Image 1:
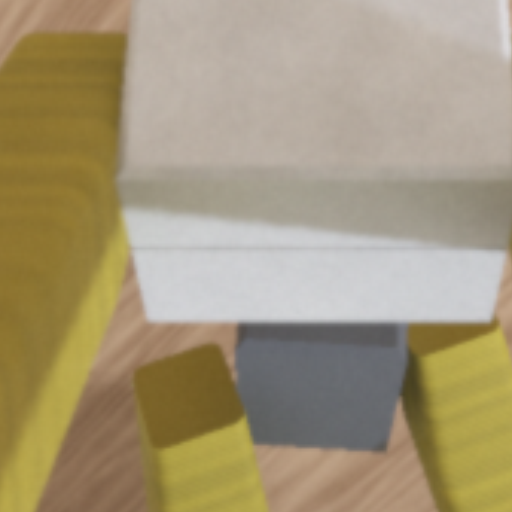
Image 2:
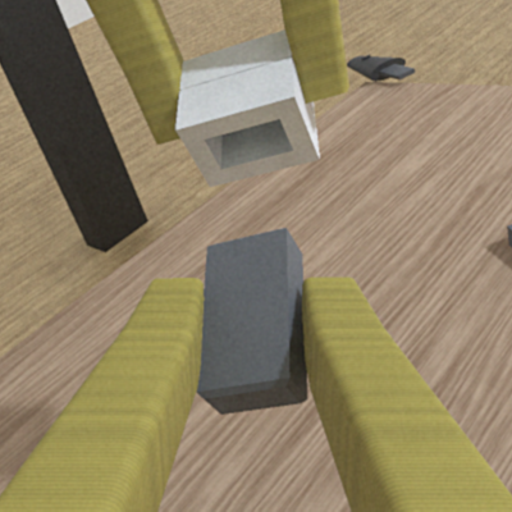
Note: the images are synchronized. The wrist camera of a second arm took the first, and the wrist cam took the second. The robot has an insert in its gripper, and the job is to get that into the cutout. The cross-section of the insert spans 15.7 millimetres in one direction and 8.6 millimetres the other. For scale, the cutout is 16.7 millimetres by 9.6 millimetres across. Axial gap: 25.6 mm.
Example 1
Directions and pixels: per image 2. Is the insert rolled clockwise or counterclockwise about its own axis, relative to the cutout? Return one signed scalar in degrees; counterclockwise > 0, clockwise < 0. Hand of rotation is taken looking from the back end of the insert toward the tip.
3
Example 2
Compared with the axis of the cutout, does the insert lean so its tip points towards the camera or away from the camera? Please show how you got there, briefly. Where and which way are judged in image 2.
Tip at (255, 246)
30 mm back along its center line: (252, 400)
If it were straight, that would be at (256, 397)
The difference has a component of 2.5 px away from the camera
At about 2.77 px/mm, that's 2.5 / 2.77 = 0.9 mm
Its back end leans asin(0.9 / 30) = 2° that way, so its tip points towards the camera
=> Towards
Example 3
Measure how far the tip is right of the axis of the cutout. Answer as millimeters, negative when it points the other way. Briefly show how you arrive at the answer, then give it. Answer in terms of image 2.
Tip at (255, 246), cutout at (249, 145)
Gap along the axis ≈ 25.6 mm
Pushed straight in, it lands at (254, 151)
Its miss has a component of 4.8 px right
Scale that way ≈ 4.7 px/mm
Offset = 4.8 / 4.7 = 1.0 mm
=> 1.0
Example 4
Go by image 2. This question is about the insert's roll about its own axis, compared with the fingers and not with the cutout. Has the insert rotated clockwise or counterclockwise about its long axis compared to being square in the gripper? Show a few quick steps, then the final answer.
Across its tip, its midline runs from (221, 253) to (289, 238)
Square in the fingers, that would run from (218, 245) to (292, 246)
So it's rolled about 22° counterclockwise
=> Counterclockwise
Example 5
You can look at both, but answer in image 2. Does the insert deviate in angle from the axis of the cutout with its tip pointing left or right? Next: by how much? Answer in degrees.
1° right
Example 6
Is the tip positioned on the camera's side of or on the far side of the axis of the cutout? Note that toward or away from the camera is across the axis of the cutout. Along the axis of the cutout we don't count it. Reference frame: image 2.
Far side
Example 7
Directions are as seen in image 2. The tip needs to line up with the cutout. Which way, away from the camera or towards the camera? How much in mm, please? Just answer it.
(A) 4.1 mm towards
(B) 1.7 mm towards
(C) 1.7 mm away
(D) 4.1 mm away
B
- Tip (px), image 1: (323, 306)
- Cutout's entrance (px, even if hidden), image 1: (319, 205)
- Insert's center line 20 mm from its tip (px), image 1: (316, 378)
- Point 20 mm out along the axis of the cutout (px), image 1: (319, 304)
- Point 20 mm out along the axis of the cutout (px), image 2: (249, 217)
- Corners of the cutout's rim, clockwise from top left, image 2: (204, 139), (279, 118), (293, 150), (221, 169)
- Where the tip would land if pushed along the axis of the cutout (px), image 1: (324, 182)
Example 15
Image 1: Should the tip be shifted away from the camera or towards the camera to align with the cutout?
Towards
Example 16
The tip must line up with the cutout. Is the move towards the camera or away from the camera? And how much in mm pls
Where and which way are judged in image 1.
2.0 mm towards
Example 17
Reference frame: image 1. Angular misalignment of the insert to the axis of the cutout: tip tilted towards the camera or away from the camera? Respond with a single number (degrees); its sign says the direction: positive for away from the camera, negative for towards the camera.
-1
